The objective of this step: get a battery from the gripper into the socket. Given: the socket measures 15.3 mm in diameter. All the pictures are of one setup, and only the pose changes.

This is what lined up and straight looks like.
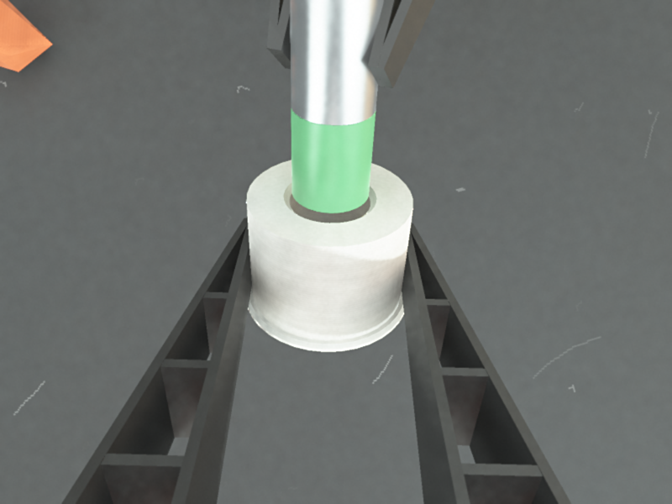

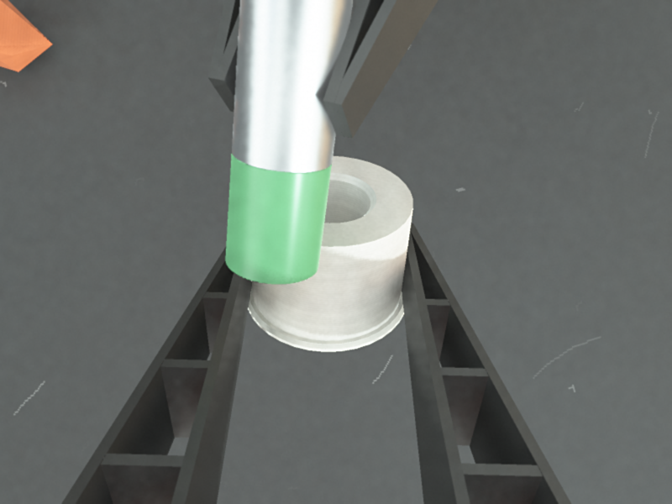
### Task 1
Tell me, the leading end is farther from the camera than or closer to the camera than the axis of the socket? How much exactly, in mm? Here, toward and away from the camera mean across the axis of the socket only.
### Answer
closer, 22.2 mm

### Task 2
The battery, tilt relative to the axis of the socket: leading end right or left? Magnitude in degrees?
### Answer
left, 6°
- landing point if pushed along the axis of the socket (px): (272, 272)

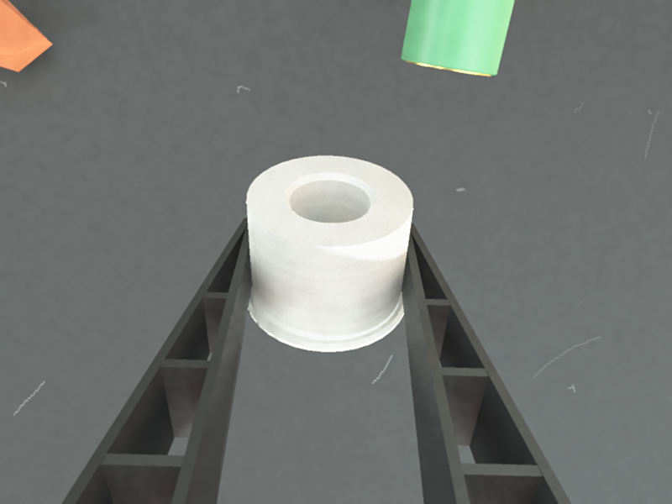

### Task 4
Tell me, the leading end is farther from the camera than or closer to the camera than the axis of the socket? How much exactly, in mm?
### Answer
closer, 5.4 mm

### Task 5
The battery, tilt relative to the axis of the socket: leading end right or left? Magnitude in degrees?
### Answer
left, 5°
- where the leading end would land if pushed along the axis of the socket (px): (424, 221)

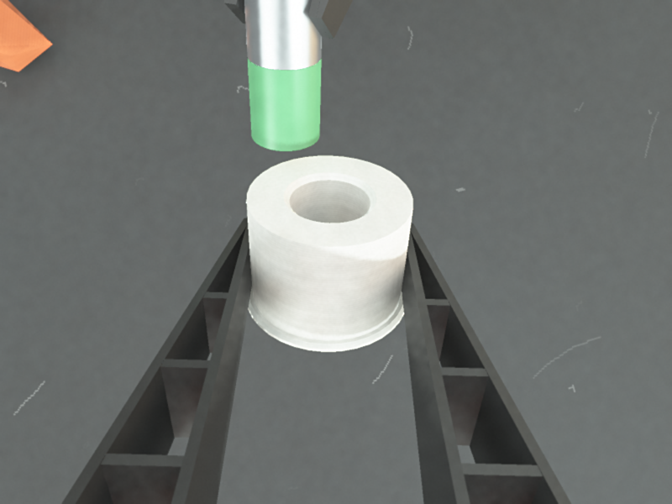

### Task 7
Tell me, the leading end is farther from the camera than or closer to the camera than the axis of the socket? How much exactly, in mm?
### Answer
farther, 20.9 mm

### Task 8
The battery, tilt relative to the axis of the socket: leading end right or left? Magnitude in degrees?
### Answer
0°
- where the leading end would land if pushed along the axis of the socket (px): (285, 142)

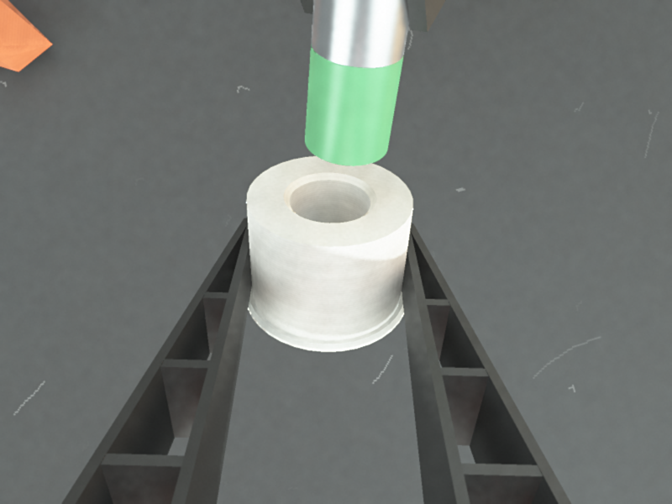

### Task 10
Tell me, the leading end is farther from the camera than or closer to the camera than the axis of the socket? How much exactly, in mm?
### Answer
closer, 1.8 mm

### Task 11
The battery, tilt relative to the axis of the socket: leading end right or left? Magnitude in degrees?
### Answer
left, 3°
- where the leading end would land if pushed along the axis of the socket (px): (343, 202)

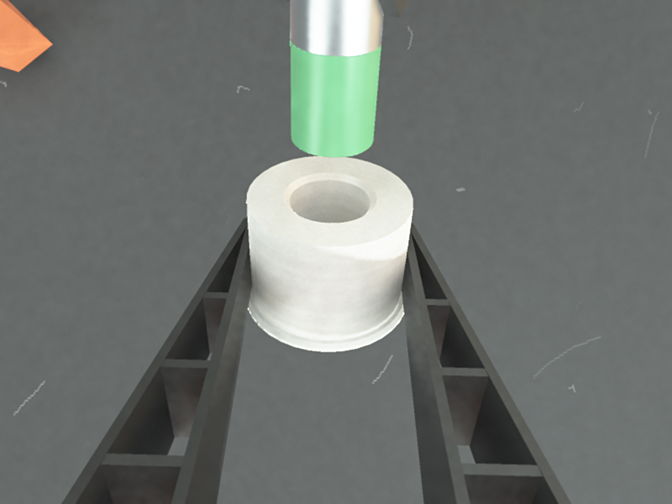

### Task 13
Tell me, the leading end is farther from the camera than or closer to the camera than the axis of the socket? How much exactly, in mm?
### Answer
0.0 mm

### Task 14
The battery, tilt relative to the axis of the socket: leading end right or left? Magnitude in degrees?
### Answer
0°
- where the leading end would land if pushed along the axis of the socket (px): (330, 196)

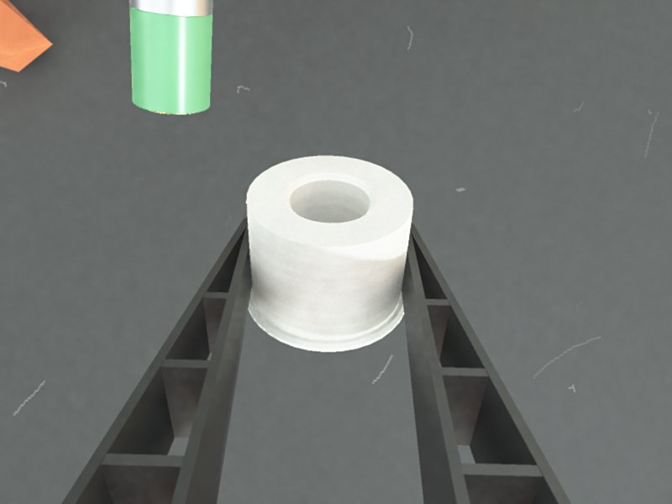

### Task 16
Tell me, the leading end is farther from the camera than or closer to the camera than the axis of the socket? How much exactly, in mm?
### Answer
farther, 17.7 mm

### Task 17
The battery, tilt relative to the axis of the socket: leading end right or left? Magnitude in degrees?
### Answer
left, 7°
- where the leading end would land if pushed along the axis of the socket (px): (178, 155)
